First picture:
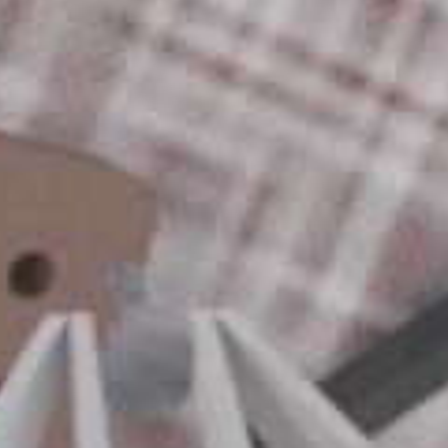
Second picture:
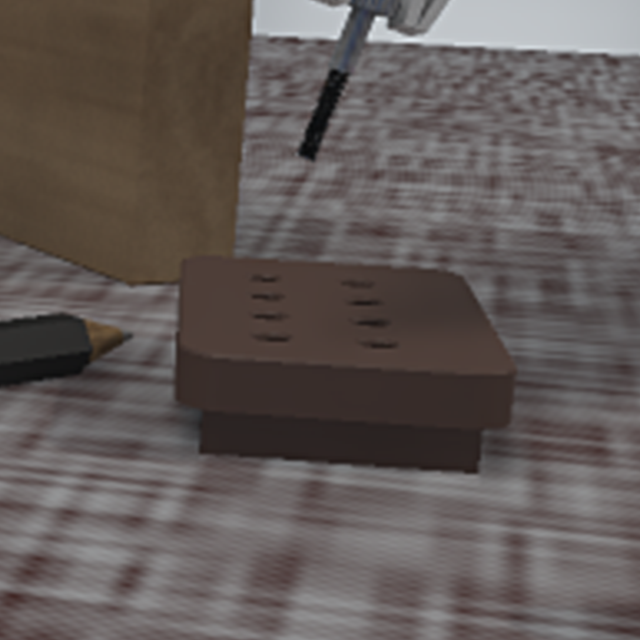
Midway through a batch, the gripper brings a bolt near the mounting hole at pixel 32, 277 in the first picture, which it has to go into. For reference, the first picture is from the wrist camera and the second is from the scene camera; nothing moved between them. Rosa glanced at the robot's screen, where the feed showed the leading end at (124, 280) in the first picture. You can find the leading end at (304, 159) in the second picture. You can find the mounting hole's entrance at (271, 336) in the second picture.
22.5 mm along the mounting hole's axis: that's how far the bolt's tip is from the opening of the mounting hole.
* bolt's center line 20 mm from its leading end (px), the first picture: (143, 369)
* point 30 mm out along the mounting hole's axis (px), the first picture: (159, 383)
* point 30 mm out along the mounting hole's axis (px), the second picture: (292, 87)
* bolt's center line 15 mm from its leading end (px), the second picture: (354, 35)
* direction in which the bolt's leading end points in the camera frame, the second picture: [-0.33, 0.92, 0.19]
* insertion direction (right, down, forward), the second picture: [-0.03, 0.97, 0.26]
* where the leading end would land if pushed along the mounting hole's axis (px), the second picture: (288, 347)
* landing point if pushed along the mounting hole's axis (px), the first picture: (33, 213)
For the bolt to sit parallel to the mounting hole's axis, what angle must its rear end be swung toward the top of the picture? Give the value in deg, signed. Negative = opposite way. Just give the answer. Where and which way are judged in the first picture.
1
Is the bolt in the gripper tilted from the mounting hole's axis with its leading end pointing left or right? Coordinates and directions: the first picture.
right
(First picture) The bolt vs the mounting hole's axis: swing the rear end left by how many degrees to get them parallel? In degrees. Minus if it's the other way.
-18
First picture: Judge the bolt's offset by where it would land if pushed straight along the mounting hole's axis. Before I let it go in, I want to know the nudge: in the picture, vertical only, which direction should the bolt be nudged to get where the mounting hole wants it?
Down
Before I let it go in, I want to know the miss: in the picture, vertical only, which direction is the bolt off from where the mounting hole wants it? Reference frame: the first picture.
Up
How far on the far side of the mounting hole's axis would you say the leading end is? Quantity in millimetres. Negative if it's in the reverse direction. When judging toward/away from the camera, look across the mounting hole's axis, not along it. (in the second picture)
-5.7
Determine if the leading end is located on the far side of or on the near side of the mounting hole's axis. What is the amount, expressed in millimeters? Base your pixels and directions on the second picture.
near side, 5.7 mm
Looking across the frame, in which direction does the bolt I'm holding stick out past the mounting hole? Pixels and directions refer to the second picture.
To the right.
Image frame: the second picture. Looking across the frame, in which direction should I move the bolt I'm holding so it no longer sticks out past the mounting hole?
To the left.
